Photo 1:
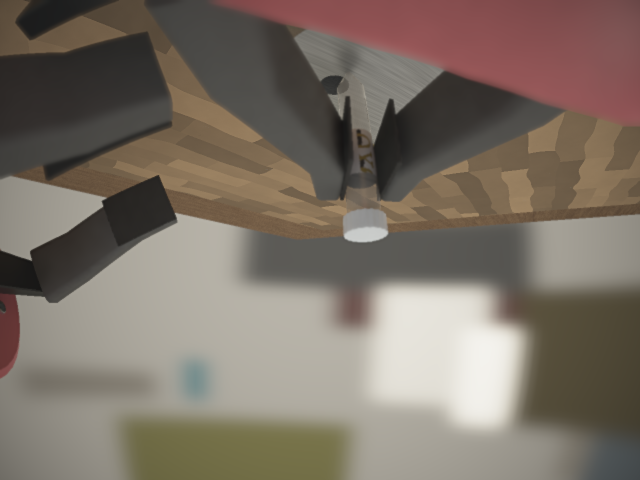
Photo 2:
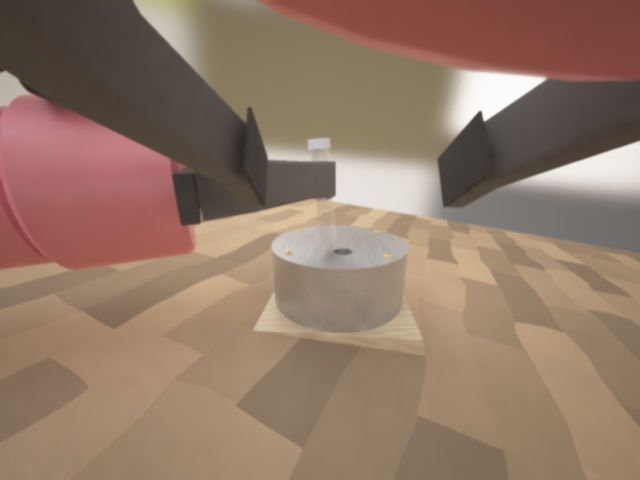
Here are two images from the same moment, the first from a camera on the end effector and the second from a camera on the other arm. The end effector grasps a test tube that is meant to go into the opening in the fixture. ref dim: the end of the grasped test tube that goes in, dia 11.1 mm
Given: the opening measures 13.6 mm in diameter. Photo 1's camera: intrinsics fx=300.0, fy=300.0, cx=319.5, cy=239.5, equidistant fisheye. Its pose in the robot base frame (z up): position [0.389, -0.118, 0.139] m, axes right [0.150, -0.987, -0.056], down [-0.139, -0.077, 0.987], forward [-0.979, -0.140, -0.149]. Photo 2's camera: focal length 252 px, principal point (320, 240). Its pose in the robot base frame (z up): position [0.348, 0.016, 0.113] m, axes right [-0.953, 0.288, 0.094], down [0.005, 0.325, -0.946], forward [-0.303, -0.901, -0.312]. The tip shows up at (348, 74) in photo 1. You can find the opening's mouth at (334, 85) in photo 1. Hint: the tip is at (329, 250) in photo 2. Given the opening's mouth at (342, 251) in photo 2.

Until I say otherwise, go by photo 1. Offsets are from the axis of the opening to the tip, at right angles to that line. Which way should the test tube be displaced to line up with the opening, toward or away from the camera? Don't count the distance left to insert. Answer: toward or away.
away
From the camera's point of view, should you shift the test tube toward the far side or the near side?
The far side
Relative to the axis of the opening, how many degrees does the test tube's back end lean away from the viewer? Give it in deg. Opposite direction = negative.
-5
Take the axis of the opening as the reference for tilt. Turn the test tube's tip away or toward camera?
toward
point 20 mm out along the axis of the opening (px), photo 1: (335, 119)
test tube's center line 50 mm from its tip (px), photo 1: (359, 168)
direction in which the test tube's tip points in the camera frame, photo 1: [-0.02, -0.95, 0.32]
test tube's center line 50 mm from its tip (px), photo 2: (322, 178)
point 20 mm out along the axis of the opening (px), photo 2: (343, 224)
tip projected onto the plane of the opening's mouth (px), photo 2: (329, 250)
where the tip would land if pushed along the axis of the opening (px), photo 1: (348, 74)
